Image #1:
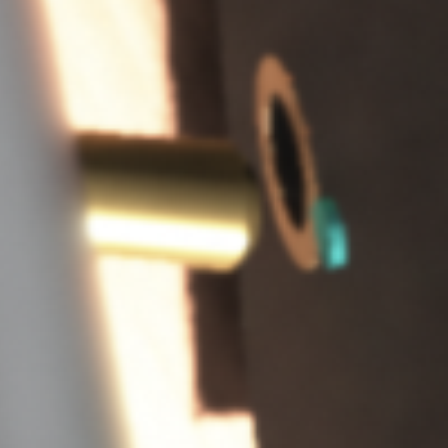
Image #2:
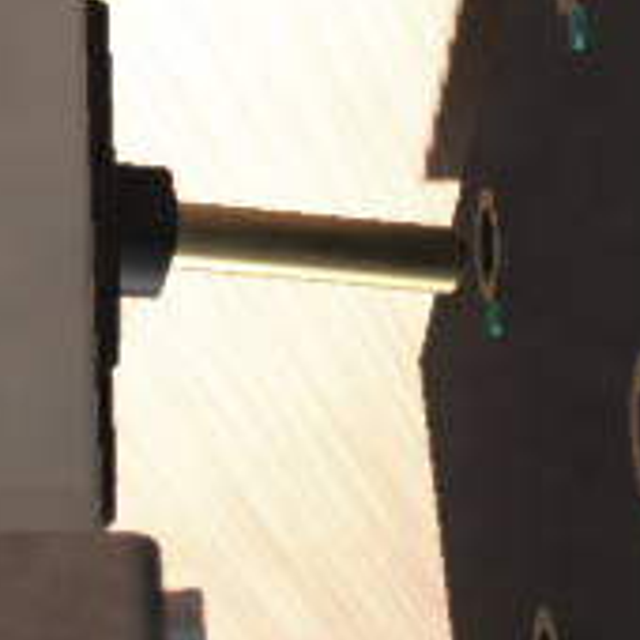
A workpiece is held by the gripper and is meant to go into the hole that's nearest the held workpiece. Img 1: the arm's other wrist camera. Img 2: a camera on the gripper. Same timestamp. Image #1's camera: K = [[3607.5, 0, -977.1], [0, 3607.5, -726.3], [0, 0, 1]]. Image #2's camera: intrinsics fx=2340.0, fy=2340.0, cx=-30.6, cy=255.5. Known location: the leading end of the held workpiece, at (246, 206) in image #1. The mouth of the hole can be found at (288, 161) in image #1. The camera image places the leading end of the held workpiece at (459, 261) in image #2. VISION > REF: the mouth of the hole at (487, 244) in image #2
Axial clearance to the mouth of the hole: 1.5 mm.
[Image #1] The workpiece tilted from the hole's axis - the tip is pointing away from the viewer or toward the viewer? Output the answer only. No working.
away

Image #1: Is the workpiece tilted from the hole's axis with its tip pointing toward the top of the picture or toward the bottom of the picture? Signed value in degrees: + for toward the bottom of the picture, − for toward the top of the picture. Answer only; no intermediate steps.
+10.7

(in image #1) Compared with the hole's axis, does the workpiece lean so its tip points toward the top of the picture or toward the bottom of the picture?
down
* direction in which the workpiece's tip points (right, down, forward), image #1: [1.00, 0.09, -0.04]
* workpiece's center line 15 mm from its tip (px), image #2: (210, 237)
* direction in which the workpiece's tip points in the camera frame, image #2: [0.99, 0.09, 0.14]
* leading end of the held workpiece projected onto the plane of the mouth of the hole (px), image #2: (484, 260)
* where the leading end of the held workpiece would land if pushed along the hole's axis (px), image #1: (293, 202)
